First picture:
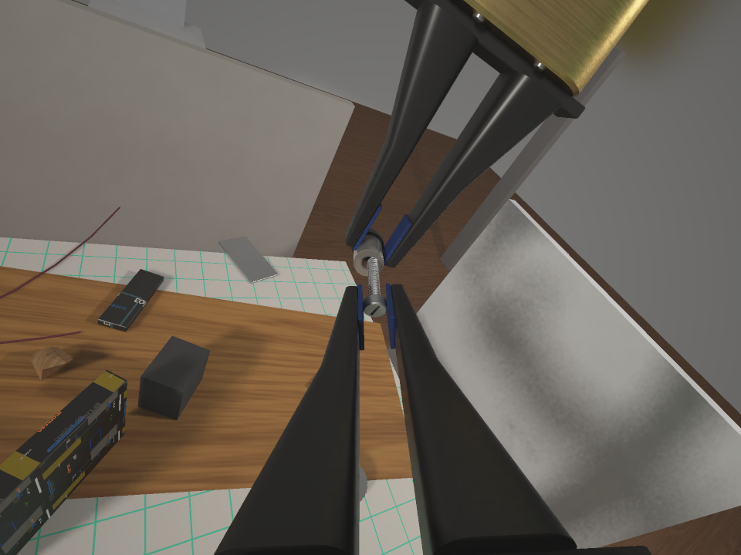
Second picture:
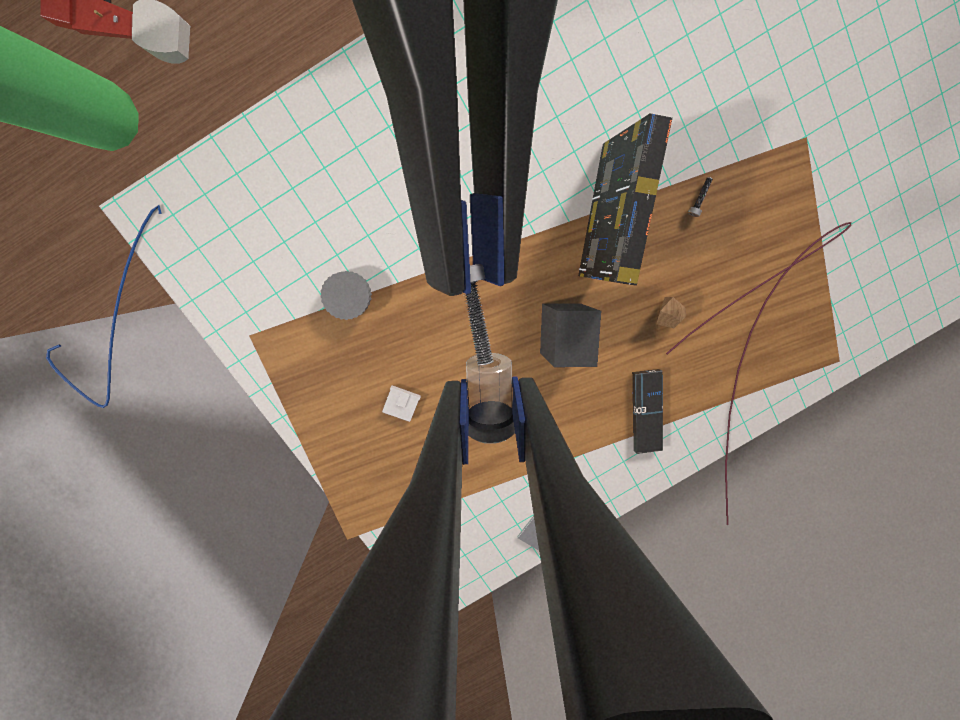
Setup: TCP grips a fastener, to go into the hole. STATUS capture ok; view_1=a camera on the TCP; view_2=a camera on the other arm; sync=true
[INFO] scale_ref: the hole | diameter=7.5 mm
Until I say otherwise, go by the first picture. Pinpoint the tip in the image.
(373, 260)
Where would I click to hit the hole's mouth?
(368, 263)
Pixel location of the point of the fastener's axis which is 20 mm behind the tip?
(374, 288)
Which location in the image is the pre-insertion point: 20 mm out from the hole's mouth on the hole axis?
(369, 281)
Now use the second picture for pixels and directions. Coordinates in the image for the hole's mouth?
(488, 362)
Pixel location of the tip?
(485, 363)
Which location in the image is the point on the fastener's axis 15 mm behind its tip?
(477, 321)
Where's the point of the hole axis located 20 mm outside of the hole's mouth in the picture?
(486, 309)
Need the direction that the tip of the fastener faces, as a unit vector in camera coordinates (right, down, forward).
[0.20, 0.97, 0.16]
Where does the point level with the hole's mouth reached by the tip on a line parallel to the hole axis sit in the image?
(485, 365)
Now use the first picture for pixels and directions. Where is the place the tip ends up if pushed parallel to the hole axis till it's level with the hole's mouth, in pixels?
(373, 260)
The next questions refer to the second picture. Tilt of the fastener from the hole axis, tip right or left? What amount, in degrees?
9° right
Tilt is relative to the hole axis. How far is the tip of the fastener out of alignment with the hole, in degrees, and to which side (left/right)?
9 degrees, right
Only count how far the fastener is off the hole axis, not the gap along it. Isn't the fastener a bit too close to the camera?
Yes
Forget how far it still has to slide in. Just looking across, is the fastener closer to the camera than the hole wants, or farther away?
closer
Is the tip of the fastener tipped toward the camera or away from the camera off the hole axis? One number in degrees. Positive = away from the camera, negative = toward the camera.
-16
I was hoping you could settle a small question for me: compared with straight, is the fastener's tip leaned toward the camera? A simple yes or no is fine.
Yes
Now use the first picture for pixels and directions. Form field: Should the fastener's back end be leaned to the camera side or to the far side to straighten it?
The back end should be leaned 18° to the camera side.
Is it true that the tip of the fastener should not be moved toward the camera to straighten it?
Yes
